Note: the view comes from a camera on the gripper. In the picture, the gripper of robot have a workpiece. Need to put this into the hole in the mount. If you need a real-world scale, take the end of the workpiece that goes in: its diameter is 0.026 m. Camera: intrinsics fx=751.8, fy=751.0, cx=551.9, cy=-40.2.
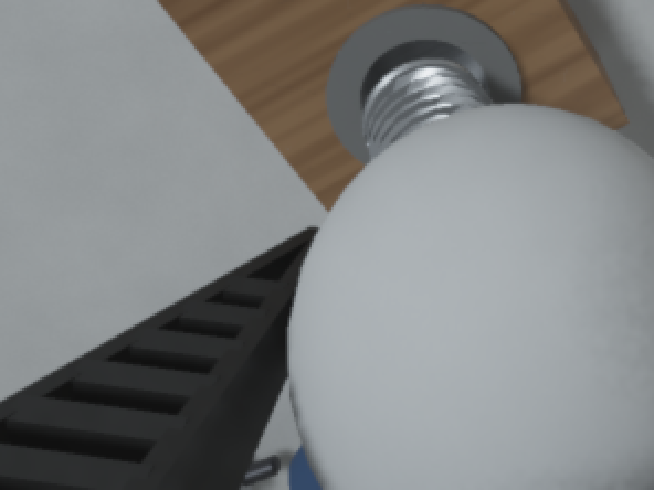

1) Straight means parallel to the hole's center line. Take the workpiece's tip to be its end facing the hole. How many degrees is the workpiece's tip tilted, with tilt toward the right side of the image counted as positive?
-12.8°
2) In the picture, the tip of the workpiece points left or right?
left
